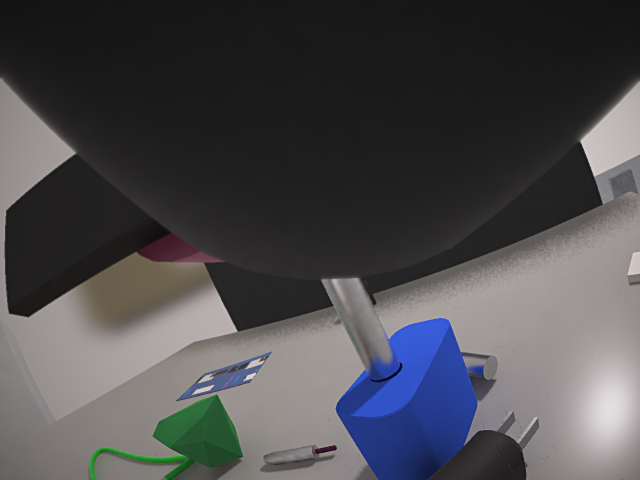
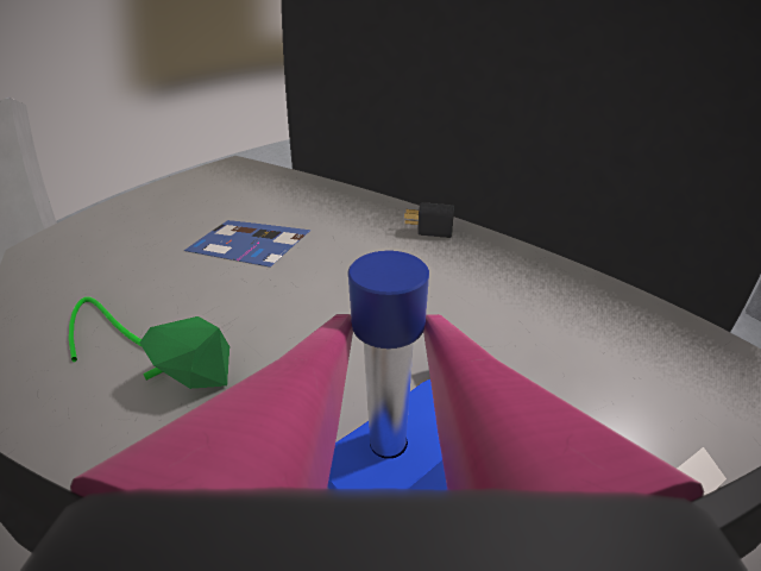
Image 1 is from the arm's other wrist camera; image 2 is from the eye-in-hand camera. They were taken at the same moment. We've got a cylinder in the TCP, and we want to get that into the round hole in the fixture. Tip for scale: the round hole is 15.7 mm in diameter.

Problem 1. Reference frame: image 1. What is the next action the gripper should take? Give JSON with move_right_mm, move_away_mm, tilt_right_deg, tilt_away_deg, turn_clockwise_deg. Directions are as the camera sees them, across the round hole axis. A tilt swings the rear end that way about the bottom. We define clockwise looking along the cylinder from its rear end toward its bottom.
{"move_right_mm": 0.3, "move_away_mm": -0.2, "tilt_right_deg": 0, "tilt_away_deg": 0, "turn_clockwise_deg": 0}
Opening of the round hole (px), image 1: [386, 371]
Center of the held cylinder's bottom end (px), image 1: [384, 369]
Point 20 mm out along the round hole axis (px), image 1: [368, 334]
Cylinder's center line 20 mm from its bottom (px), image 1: [366, 332]
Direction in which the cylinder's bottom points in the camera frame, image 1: [0.43, 0.90, 0.01]
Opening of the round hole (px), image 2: [388, 442]
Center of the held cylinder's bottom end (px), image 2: [387, 440]
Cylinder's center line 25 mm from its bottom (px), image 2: [388, 405]
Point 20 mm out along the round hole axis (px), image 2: [388, 415]
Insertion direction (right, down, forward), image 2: [0.01, 0.83, 0.56]
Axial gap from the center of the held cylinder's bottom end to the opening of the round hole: 1 mm
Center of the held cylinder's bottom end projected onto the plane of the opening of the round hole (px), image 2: [387, 442]
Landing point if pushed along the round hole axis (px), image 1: [385, 371]
